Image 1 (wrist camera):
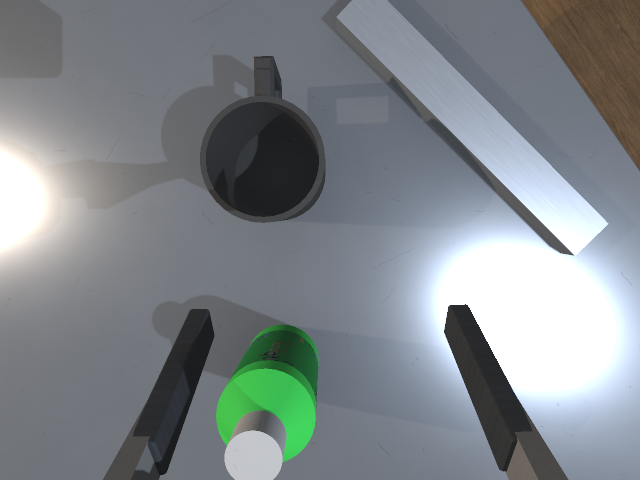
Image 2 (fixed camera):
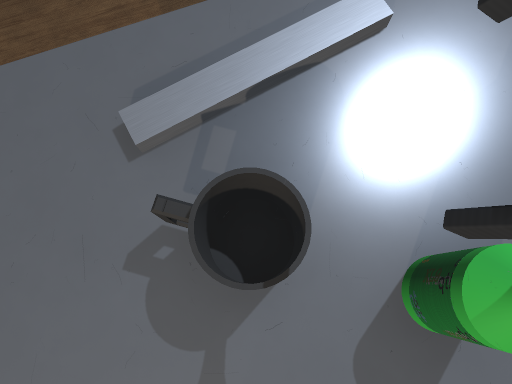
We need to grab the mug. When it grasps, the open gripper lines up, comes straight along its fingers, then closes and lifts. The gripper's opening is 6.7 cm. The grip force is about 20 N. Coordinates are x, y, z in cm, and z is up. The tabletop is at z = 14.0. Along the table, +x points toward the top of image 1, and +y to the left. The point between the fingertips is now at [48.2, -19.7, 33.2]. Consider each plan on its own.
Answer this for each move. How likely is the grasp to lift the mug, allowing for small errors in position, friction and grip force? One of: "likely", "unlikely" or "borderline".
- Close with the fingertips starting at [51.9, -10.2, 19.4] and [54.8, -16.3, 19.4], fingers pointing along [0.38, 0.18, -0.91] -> likely
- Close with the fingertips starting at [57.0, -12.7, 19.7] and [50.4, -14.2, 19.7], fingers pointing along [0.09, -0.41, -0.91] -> borderline
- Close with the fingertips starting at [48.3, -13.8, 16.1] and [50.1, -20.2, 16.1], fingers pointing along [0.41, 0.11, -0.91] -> unlikely
